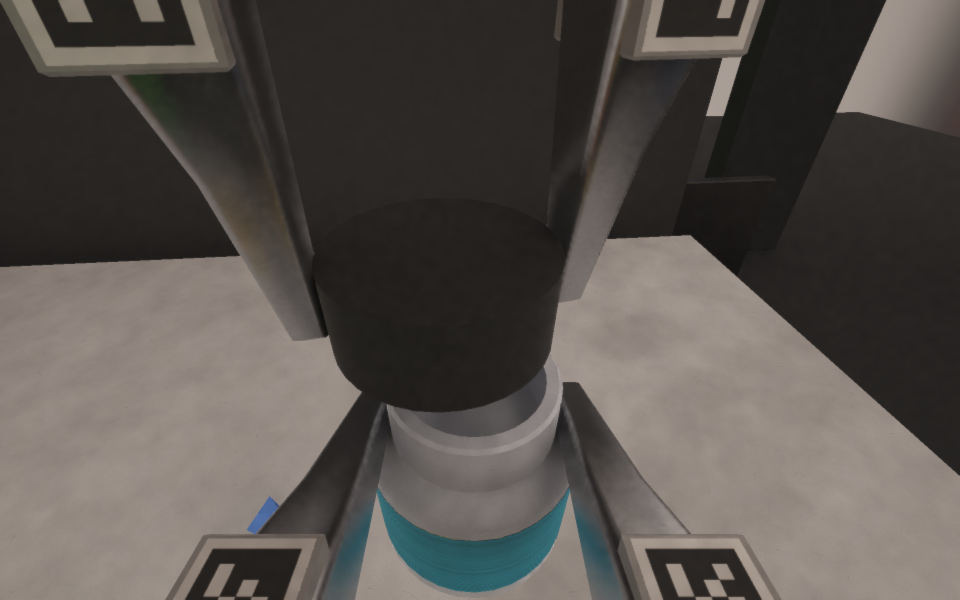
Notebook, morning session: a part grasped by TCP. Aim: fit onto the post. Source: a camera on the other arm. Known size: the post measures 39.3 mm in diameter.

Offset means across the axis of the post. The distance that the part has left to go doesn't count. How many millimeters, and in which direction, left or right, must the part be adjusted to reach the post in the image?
6.1 mm, right
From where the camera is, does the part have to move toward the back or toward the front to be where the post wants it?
front
